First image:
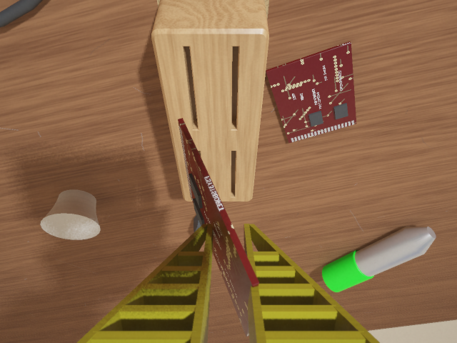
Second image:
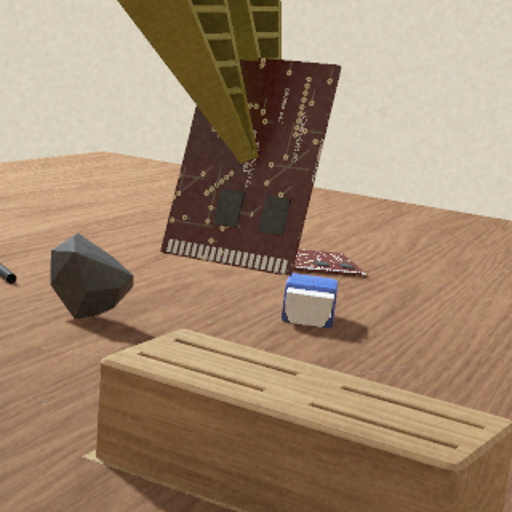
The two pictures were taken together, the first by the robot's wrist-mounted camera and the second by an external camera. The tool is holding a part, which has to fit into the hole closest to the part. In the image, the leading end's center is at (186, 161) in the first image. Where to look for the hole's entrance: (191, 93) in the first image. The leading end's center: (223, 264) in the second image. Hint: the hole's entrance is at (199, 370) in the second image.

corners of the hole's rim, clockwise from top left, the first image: (182, 47), (189, 47), (197, 129), (192, 129)
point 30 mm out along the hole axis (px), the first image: (185, 149)
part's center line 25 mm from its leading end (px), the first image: (210, 217)
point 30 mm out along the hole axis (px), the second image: (207, 265)
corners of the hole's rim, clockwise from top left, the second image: (137, 354), (142, 352), (265, 388), (261, 390)
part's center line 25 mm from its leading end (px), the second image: (246, 173)
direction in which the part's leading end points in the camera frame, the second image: [-0.23, 0.97, -0.06]
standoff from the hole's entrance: 31.3 mm
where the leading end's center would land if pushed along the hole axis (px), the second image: (215, 375)
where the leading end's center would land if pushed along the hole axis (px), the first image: (192, 103)

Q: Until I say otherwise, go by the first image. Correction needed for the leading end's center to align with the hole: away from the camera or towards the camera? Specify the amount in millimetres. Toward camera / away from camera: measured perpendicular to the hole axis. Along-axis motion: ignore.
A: 4.9 mm towards

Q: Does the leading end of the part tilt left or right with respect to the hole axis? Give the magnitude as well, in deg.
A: 20.9° left

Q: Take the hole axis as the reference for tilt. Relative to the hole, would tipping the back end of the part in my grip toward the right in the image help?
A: No

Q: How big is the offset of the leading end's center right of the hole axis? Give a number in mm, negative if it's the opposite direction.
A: 0.9

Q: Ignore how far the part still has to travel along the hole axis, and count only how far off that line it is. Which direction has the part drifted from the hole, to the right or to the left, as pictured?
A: It has drifted to the right.

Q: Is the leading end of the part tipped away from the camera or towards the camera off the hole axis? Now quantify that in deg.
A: 6.5° away
